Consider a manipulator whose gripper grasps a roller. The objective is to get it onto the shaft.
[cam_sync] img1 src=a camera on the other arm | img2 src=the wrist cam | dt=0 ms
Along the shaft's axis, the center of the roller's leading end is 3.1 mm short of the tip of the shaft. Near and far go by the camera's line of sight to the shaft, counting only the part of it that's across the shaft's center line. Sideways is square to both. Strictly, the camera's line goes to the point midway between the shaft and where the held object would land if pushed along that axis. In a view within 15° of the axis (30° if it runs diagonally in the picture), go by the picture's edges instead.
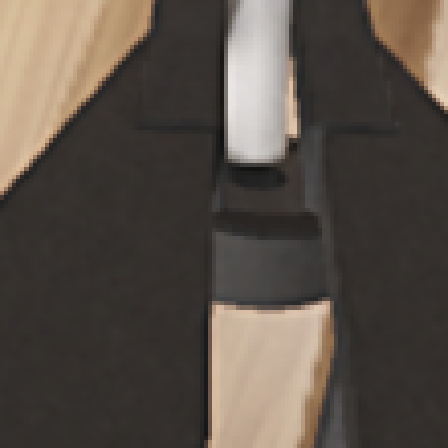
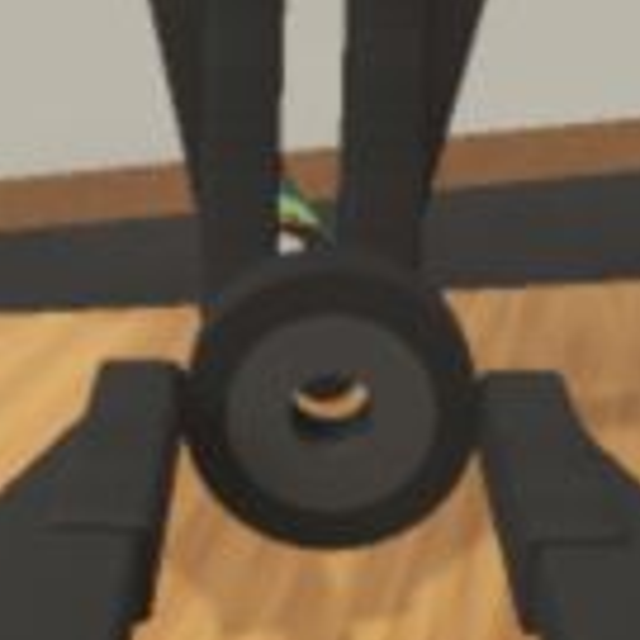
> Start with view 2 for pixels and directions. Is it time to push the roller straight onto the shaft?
No. Tilt the roller's rear end 7 deg right, pivoting on its leading end. Then guide it straight on.
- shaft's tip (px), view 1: (254,150)
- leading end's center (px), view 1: (253,174)
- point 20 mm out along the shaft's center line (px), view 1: (249,302)
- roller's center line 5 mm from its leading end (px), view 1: (246,212)
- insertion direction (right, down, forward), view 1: [0.02, -0.97, -0.26]
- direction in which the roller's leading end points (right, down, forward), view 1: [0.15, -0.95, -0.28]
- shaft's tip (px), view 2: (325,368)
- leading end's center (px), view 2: (330,379)
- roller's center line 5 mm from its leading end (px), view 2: (330,397)
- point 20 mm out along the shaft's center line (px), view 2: (356,438)
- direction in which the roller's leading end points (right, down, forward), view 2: [0.02, -0.26, 0.97]
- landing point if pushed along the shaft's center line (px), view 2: (325,370)
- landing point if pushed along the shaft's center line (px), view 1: (254,150)
